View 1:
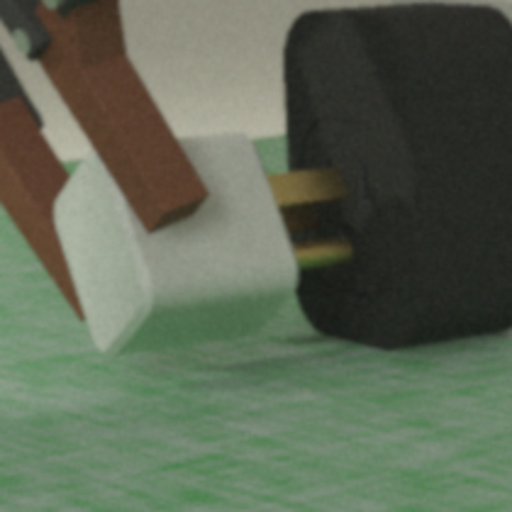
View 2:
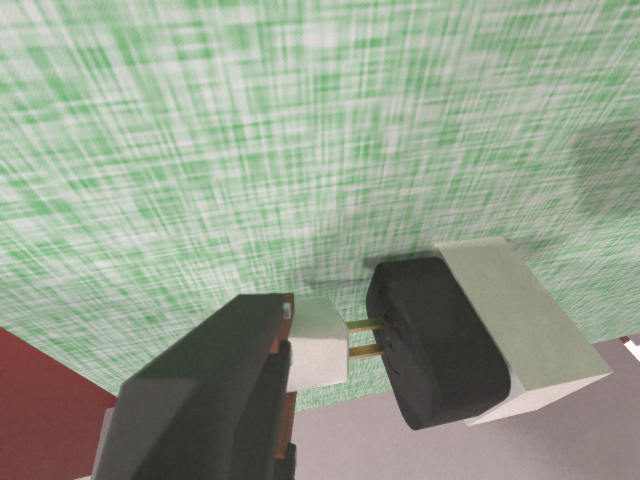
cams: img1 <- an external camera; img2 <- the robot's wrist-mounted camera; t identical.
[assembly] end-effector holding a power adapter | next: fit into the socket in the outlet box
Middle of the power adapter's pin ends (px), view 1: [337, 222]
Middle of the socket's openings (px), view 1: [346, 206]
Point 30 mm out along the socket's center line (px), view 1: [211, 224]
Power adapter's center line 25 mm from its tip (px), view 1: [222, 237]
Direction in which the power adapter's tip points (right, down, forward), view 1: [0.81, -0.13, 0.57]
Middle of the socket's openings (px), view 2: [390, 329]
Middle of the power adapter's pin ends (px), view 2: [377, 329]
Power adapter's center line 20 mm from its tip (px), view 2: [335, 336]
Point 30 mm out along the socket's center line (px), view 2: [324, 340]
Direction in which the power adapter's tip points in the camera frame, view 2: [0.97, -0.08, 0.21]
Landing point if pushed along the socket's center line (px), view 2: [386, 328]
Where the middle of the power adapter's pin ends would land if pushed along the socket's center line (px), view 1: [357, 220]
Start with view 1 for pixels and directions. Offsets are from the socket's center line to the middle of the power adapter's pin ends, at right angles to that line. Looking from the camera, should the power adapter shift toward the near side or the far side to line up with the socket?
Far side
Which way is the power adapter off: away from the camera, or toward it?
toward
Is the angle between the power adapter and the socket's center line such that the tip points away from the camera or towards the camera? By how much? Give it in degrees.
2° towards
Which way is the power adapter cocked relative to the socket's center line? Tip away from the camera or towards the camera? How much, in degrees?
2° towards
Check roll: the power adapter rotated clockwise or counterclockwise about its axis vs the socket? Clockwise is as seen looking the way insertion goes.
Counterclockwise
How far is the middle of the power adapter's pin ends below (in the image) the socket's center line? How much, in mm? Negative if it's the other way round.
2.8
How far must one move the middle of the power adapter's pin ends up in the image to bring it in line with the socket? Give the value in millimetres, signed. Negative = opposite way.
2.8
